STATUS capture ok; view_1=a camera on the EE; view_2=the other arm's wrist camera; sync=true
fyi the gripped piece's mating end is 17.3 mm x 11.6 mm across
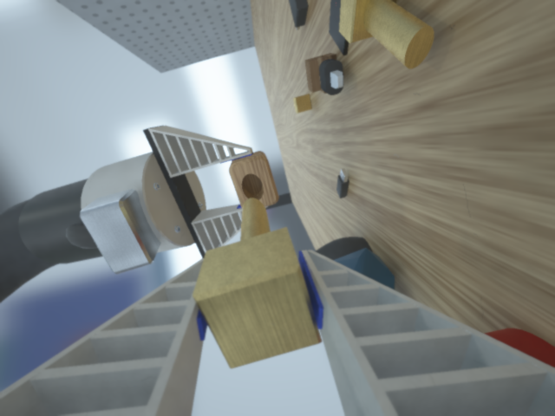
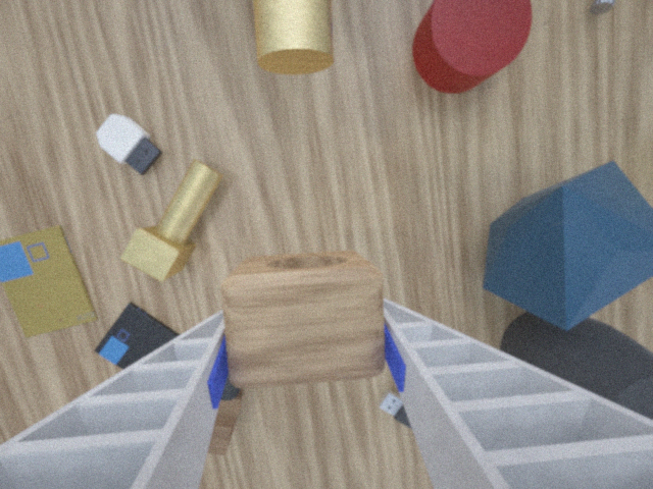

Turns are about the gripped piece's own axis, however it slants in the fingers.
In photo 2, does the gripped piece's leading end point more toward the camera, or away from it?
toward
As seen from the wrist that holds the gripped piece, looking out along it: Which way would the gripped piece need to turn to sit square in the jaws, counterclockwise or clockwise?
clockwise
